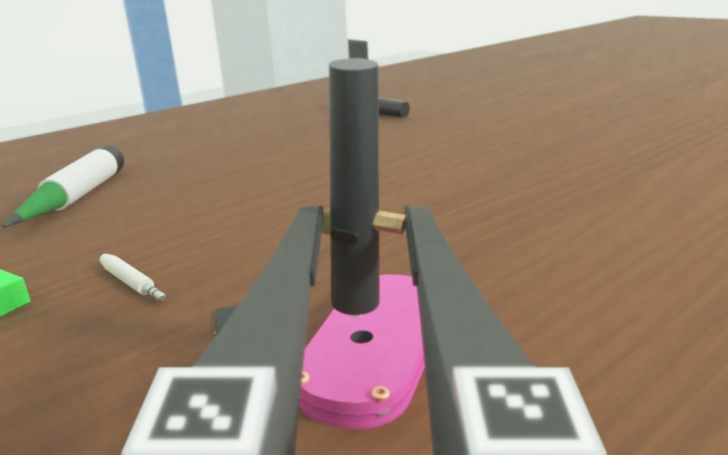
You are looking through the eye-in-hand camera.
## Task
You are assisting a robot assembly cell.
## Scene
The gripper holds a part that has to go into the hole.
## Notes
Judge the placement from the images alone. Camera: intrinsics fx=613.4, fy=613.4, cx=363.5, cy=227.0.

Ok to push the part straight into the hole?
No. Tilt the part's top 2.7 degrees to the left and 3.8 degrees away from the viewer, pivoting on its lower end. Shift the part 1.6 mm to the right and 5.3 mm away from the viewer. Then push it straight in.
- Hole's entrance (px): (361, 336)
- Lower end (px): (355, 314)
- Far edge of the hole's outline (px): (361, 330)
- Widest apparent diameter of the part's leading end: 12 px
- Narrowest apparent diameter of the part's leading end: 7 px
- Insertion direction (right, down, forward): [0.05, 0.91, 0.41]
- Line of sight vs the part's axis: 54.1 degrees
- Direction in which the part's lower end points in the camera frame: [0.00, 0.88, 0.47]
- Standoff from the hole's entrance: 12.2 mm
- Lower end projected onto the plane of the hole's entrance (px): (357, 346)
